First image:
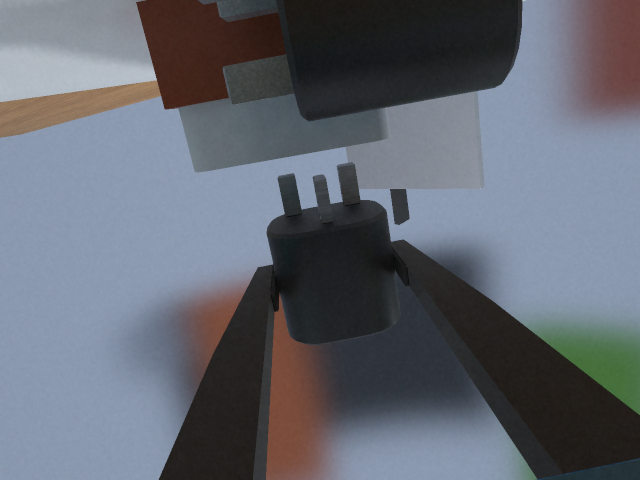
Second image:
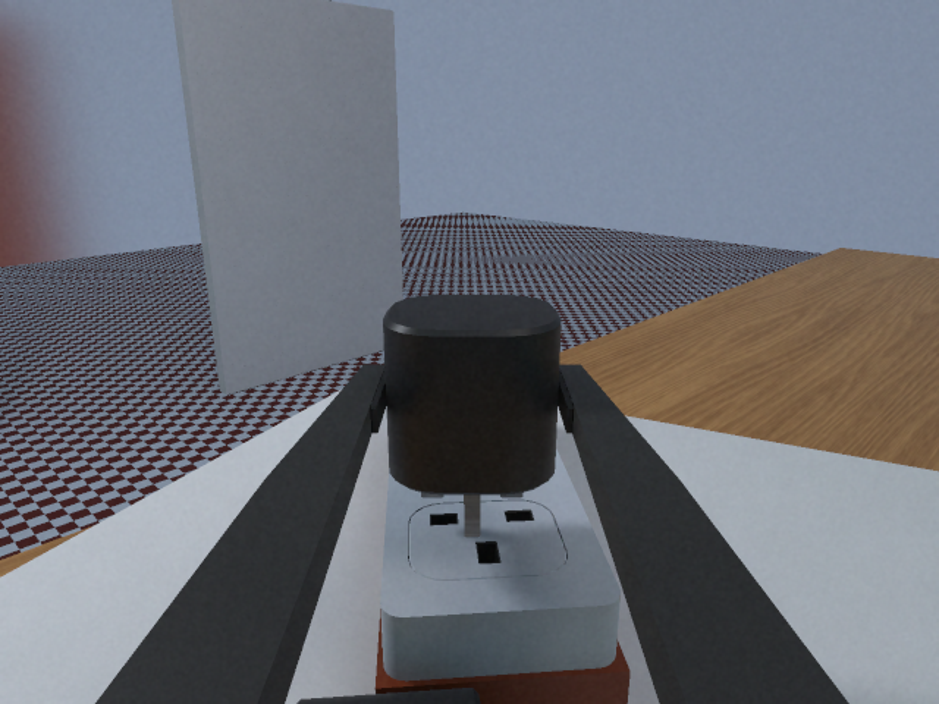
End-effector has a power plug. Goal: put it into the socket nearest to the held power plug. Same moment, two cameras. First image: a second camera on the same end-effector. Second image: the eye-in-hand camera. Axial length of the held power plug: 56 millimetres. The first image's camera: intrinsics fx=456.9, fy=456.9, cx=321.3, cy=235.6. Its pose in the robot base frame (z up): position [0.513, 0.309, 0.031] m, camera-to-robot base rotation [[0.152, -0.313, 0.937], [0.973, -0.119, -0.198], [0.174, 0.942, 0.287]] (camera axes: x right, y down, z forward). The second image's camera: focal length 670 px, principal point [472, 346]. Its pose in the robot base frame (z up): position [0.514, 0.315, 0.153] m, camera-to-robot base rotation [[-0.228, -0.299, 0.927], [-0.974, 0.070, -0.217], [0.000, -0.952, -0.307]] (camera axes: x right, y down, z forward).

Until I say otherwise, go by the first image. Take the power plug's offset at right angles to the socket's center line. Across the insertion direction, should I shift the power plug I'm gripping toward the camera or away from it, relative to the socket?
I should shift it away from the camera.

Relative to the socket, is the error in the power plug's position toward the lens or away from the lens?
Toward the lens

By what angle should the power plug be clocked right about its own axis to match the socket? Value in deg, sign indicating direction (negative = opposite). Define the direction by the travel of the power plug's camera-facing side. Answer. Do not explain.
-5

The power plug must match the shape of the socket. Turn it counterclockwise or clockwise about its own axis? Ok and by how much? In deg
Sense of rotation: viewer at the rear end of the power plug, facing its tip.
counterclockwise, 5 deg

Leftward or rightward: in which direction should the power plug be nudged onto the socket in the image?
Leftward
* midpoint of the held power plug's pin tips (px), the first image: [317, 173]
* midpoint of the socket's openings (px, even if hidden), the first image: [301, 144]
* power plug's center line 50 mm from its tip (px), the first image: [340, 304]
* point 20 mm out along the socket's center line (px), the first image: [311, 200]
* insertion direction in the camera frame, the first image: [-0.17, -0.94, -0.29]
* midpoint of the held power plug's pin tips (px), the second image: [472, 513]
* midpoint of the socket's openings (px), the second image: [485, 536]
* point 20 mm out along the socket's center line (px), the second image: [485, 471]
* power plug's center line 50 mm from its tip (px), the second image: [472, 333]
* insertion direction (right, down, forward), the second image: [0.00, 0.95, 0.31]
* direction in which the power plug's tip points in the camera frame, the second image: [0.00, 0.95, 0.31]
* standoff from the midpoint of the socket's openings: 0.0101 m
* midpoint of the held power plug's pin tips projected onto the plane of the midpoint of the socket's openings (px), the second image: [472, 546]
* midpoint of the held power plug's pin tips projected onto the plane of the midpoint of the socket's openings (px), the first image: [312, 143]
